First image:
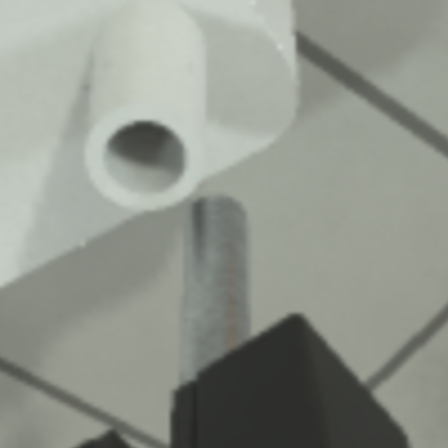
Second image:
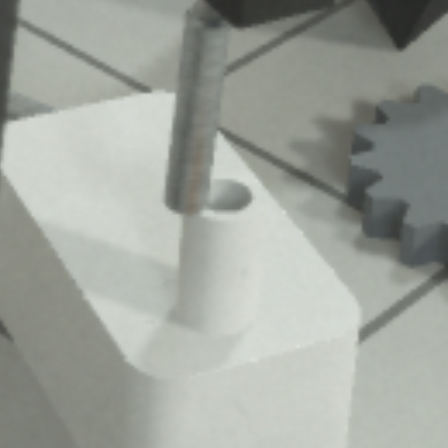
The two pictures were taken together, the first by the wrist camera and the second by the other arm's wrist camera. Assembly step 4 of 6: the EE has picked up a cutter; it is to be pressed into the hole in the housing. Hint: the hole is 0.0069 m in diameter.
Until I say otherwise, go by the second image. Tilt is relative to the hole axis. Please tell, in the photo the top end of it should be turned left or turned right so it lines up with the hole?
left
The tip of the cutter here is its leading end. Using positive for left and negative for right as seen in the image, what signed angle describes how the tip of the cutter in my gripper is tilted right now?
3°
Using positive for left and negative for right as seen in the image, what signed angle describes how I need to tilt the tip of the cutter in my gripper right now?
-3°
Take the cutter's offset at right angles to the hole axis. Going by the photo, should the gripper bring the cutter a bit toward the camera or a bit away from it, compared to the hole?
A bit away from the camera, 5.6 mm.
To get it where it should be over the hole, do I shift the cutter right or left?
right
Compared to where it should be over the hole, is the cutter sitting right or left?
left
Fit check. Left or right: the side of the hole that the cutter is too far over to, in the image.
Left
